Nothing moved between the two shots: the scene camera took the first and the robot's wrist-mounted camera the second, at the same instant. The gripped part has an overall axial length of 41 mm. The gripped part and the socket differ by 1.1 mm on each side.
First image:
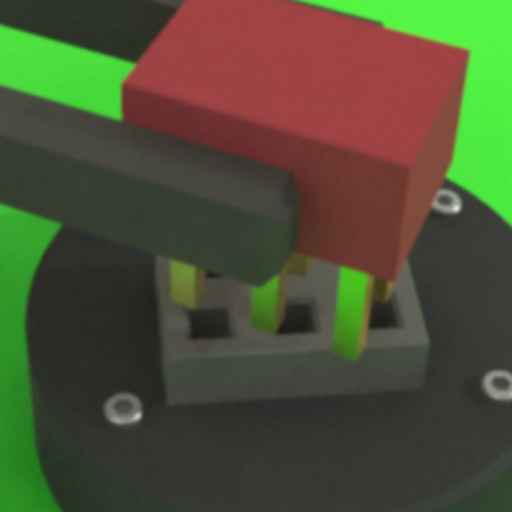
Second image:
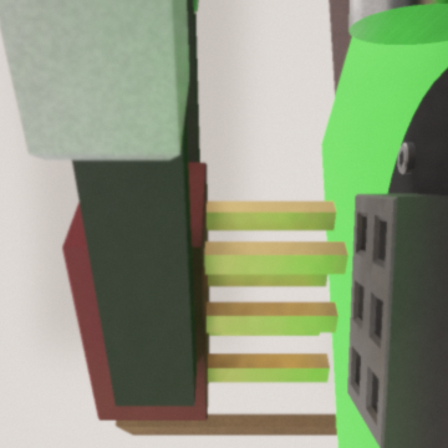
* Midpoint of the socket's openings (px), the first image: x=287, y=285
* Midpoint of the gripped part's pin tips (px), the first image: x=283, y=293
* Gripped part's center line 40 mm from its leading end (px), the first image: x=299, y=68
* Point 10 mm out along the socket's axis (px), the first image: x=291, y=236
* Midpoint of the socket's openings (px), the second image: x=366, y=311
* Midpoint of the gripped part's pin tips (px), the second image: x=330, y=294
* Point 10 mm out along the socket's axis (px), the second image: x=305, y=311
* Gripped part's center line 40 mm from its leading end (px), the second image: x=98, y=294
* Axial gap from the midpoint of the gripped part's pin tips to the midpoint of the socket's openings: 4.8 mm
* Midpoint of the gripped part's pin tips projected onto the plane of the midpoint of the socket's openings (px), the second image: x=358, y=294
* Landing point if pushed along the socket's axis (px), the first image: x=281, y=317
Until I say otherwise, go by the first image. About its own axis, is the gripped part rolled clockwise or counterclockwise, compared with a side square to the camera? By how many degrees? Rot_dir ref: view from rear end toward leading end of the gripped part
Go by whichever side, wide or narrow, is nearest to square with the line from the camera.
Clockwise, 19°
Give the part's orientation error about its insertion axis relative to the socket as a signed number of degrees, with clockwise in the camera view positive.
29°
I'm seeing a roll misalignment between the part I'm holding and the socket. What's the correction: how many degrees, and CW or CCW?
29° CCW
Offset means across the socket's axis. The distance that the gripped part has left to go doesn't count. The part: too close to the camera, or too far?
Too close
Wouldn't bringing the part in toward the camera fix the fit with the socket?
No
